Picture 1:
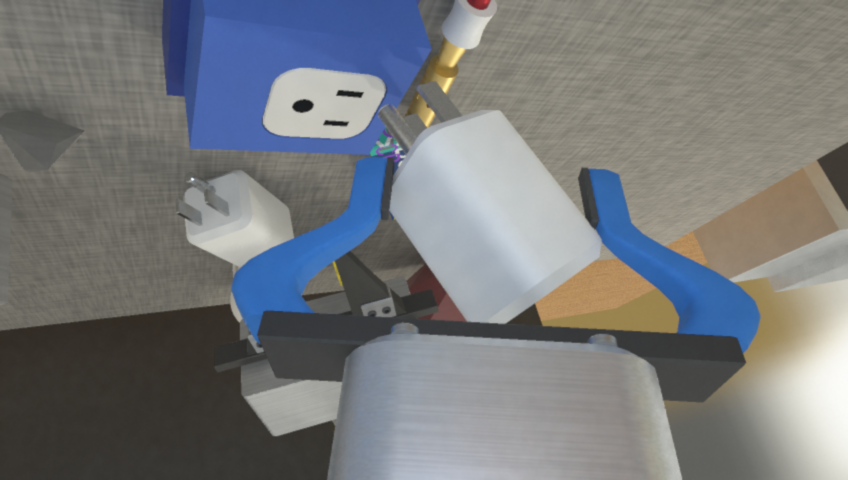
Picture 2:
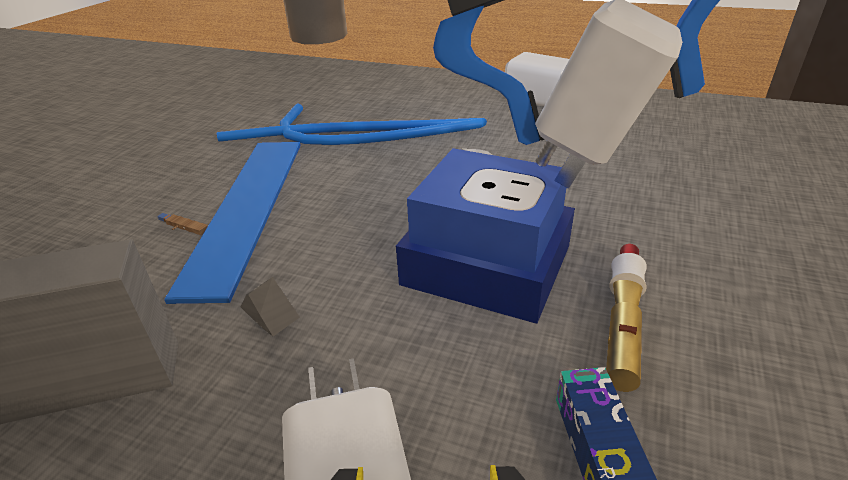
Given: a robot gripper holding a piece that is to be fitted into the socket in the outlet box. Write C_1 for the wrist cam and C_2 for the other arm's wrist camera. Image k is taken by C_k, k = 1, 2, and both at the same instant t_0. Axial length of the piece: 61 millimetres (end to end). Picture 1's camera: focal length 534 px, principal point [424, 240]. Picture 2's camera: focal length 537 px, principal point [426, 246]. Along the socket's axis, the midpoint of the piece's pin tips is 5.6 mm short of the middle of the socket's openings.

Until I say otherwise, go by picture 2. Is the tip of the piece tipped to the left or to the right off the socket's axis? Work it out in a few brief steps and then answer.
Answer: Tip at [553, 171]
50 mm back along its center line: [624, 52]
If it were straight, that would be at [569, 39]
The difference has a component of 56.5 px to the right
At about 3.1 px/mm, that's 56.5 / 3.1 = 18.2 mm
Its tail end leans asin(18.2 / 50) = 21° that way, so its tip points to the left
=> Left
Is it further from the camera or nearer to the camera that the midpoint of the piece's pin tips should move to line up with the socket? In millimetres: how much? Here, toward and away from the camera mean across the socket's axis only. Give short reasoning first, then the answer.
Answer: Picture 2: tip at [553, 171], socket at [502, 188]
Picture 1: tip at [401, 104], socket at [324, 107]
Let g be the gap along the axis, d the offset away from picture 2's camera, and s the offset to the right in picture 2
s ≈ 19.0 mm
In picture 2 it looks 7.5 mm out along the axis: 0.86 g + 0.5 d - 0.03 s = 7.5
In picture 1 it looks 2.7 mm out along the axis: 0.8 g - 0.59 d + 0.1 s = 2.7
Solving: g = 5.7 mm, d = 6.4 mm
=> 6.4 mm nearer
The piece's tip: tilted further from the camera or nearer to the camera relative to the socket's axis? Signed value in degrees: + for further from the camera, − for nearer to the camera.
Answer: 2
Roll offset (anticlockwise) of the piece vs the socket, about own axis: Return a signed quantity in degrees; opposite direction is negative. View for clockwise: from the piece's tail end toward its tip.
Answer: -1
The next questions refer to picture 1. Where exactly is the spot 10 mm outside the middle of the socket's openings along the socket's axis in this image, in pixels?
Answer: [331, 138]
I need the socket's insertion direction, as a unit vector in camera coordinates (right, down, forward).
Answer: [-0.24, -0.90, 0.36]
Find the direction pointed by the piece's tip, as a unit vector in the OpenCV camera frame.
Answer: [-0.57, -0.80, 0.20]
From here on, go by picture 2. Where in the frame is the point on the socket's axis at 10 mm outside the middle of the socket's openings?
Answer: [504, 165]
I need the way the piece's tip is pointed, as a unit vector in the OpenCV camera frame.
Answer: [-0.32, 0.69, 0.65]
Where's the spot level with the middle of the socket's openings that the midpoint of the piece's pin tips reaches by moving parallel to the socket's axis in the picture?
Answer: [552, 183]
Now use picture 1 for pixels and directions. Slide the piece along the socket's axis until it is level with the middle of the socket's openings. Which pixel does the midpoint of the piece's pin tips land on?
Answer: [396, 87]
